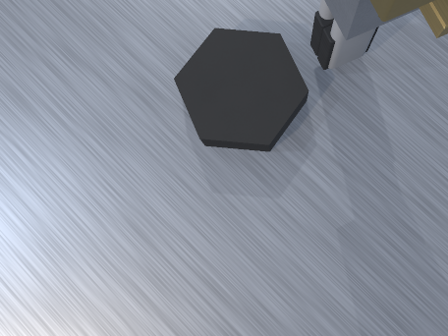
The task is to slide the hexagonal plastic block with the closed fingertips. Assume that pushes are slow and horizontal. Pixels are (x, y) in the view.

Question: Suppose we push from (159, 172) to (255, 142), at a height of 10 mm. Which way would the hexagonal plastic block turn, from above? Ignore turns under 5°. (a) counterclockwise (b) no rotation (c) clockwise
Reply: a
